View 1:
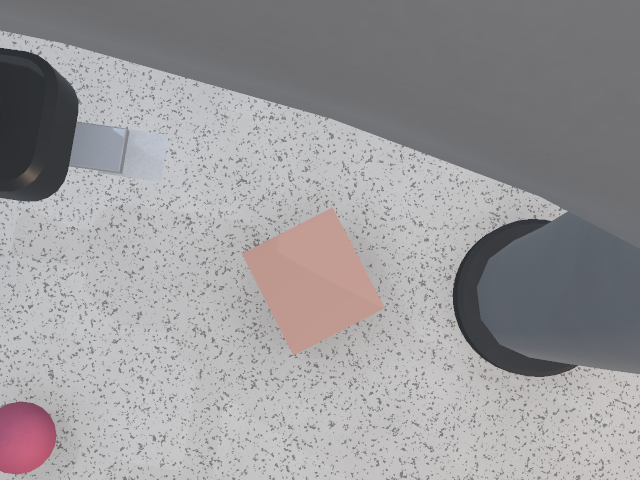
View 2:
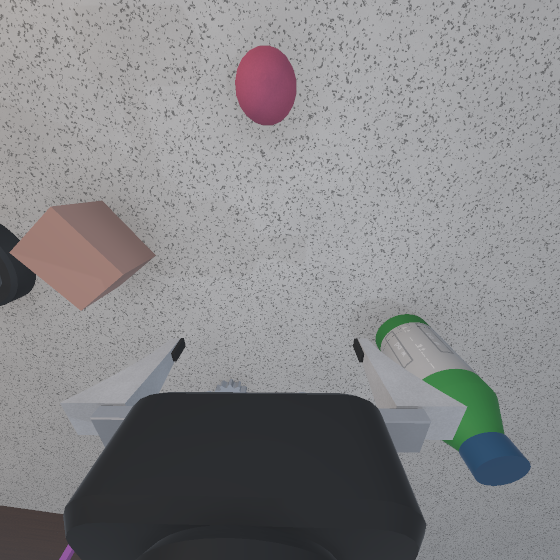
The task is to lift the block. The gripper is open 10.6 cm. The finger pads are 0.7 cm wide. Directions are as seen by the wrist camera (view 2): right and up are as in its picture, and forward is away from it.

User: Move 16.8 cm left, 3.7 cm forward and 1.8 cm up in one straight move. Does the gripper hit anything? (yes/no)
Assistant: no

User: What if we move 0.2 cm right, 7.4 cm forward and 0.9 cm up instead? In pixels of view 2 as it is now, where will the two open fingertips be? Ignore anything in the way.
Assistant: [219, 311] and [330, 311]

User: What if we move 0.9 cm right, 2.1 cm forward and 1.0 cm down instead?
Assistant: [209, 347] and [356, 348]

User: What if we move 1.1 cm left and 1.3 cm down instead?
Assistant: [167, 362] and [335, 363]

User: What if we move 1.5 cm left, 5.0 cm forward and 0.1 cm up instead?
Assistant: [192, 325] and [316, 325]

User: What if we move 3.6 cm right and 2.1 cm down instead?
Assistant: [241, 374] and [410, 375]

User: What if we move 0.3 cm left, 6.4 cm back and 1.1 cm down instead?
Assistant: [103, 421] and [405, 424]

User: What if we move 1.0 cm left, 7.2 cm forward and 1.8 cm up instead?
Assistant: [206, 302] and [318, 301]

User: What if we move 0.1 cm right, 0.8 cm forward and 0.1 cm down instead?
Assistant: [191, 339] and [350, 340]
